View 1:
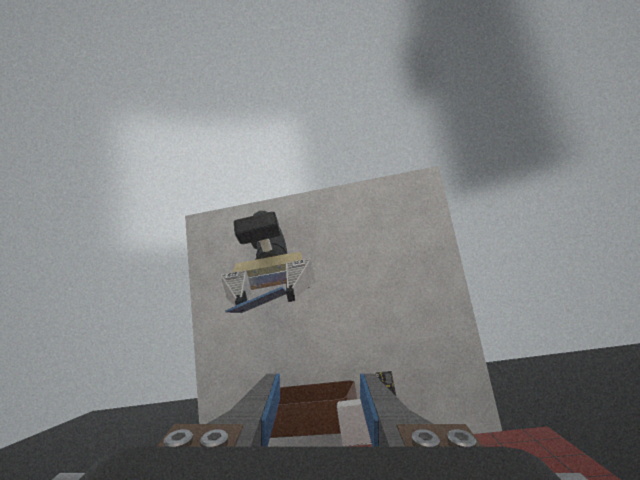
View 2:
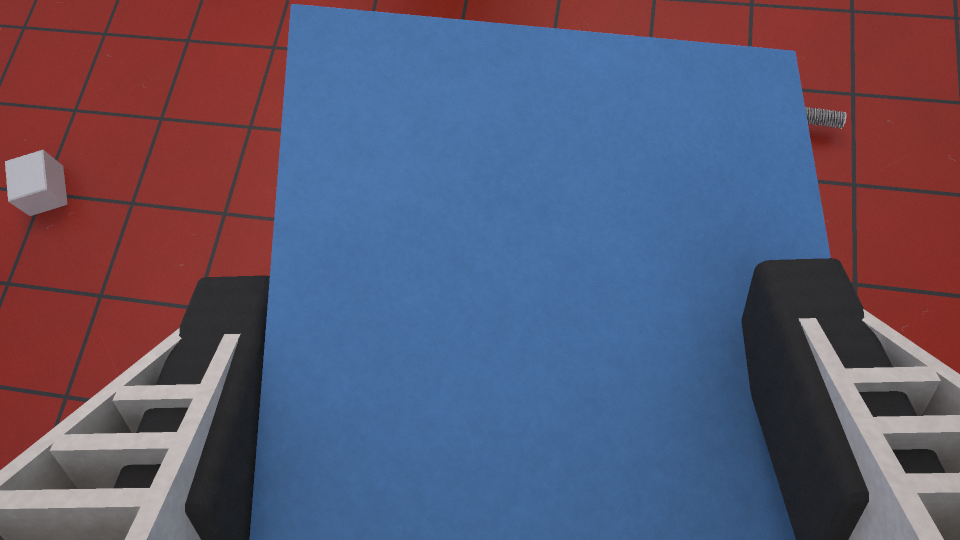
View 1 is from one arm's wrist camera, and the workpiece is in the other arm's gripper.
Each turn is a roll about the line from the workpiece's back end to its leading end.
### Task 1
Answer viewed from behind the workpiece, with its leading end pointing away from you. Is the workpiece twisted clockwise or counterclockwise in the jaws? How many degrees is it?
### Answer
Clockwise, 12 degrees
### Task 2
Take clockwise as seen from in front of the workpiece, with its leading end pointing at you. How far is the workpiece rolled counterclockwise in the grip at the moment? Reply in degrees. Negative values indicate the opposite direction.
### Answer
12
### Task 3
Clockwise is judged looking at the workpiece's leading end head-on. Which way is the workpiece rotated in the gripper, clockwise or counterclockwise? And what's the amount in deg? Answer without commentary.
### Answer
Counterclockwise, 12 degrees
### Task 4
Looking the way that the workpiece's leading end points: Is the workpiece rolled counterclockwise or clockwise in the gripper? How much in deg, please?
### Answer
Clockwise, 12 degrees
